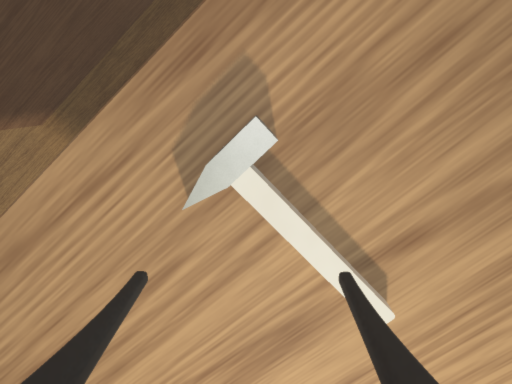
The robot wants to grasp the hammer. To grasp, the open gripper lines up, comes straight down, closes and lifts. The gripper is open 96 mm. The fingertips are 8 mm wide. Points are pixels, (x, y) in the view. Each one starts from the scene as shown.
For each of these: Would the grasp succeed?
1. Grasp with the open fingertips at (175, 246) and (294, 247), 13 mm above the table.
No.
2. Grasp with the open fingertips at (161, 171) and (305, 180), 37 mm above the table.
No.
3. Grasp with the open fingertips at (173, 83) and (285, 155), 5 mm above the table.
Yes.
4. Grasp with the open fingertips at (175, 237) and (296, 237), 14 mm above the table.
No.
